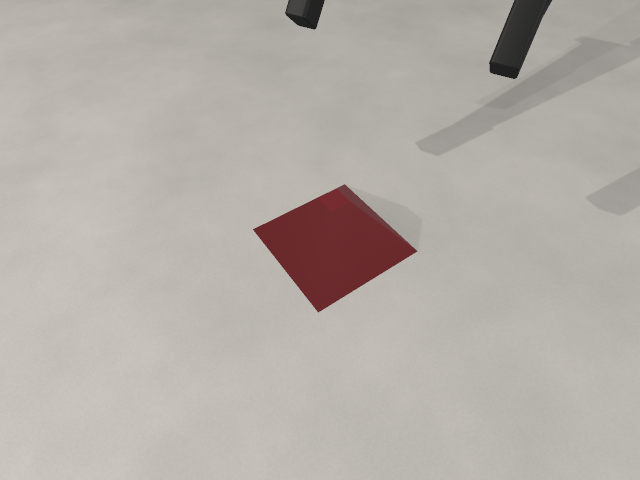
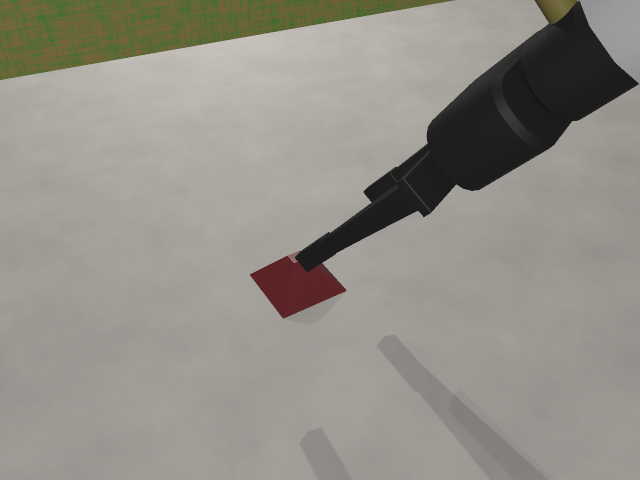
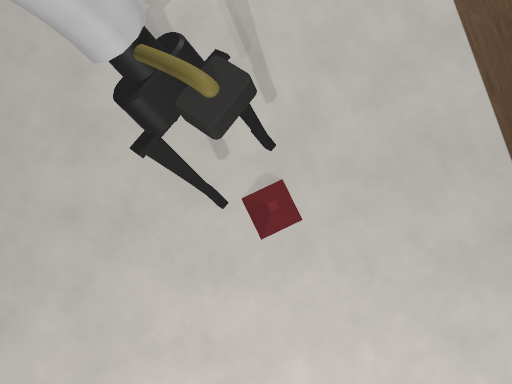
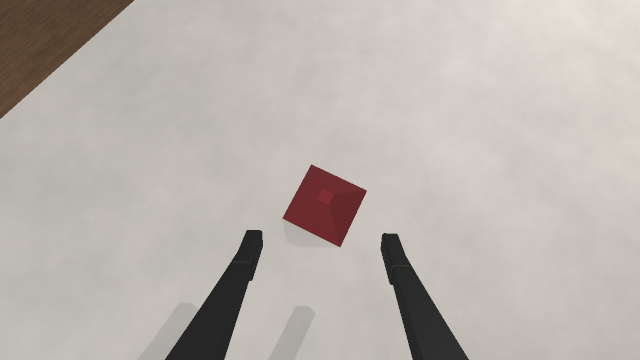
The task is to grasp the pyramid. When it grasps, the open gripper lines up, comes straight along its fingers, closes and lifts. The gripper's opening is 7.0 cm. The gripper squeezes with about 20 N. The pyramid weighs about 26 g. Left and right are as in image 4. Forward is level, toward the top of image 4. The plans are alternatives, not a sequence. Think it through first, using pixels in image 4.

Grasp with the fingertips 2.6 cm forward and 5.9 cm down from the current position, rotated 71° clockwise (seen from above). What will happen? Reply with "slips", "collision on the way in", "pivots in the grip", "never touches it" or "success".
Open fingertips: [308, 175] and [335, 259]
Their height above the table: 1.3 cm
Way in: clear.
The fingers overlap it by 0.9 cm from their tips.
They meet a corner or a slope.
That's too steep for friction to hold.
Answer: slips

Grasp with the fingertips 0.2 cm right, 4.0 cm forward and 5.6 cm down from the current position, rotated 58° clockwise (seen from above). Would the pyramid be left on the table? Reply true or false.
Open fingertips: [302, 162] and [347, 236]
Their height above the table: 1.7 cm
Way in: clear.
The fingers overlap it by 1.0 cm from their tips.
They meet a corner or a slope.
That's too steep for friction to hold.
Answer: true
